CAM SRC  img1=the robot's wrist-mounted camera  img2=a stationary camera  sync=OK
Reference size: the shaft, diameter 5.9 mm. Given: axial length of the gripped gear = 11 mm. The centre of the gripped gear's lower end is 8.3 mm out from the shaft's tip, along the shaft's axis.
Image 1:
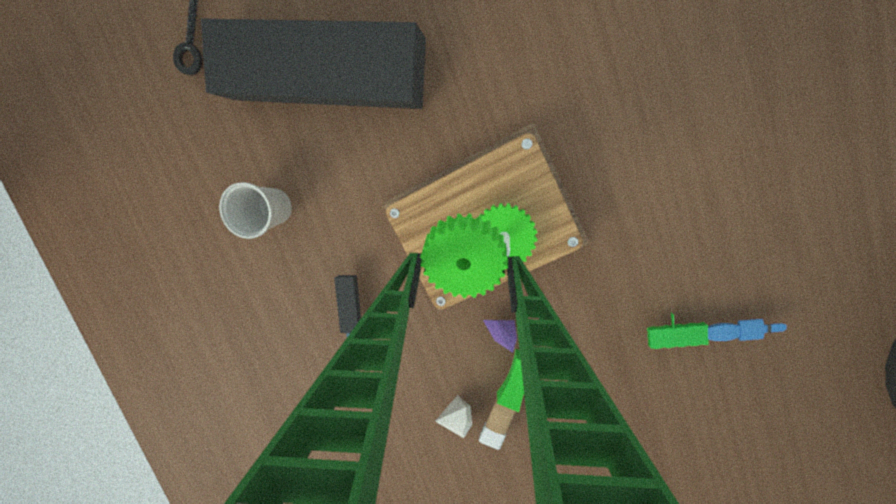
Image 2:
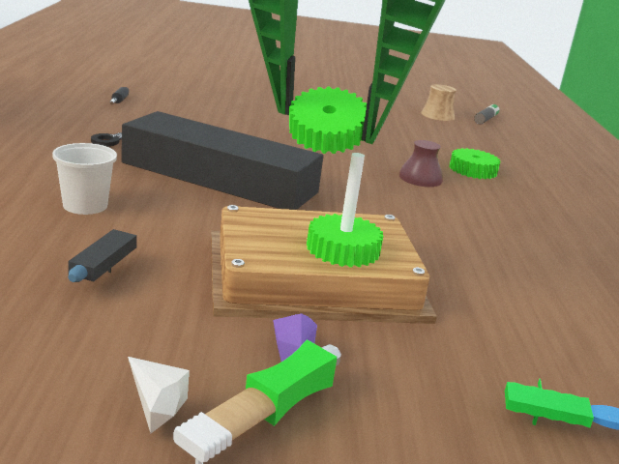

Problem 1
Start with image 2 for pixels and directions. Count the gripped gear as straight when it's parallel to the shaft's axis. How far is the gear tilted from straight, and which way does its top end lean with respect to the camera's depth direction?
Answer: 21 degrees, top end toward the camera
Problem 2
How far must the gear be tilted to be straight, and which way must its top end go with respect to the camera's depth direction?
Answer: 21 degrees, top end away from the camera
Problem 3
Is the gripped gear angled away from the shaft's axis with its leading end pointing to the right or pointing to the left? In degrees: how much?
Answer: Right, 3 degrees
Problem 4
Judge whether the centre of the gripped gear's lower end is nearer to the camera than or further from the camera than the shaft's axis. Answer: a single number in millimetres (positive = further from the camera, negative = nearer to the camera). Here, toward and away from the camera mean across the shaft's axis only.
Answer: 6.1
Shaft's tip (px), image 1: (503, 251)
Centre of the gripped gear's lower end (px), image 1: (465, 250)
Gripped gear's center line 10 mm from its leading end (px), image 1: (463, 263)
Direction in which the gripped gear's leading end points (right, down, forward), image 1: [0.10, -0.54, 0.84]
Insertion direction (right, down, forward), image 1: [0.15, -0.21, 0.97]
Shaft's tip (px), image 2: (358, 154)
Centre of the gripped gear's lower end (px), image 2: (328, 128)
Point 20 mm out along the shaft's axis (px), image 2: (364, 112)
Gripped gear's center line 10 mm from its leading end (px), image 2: (329, 111)
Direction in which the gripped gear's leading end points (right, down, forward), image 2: [-0.03, 0.70, 0.71]
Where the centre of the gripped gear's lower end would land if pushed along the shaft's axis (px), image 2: (325, 145)
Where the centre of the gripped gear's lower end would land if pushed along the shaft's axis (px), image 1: (467, 246)
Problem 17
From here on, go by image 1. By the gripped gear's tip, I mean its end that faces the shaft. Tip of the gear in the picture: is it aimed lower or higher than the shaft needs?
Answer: higher
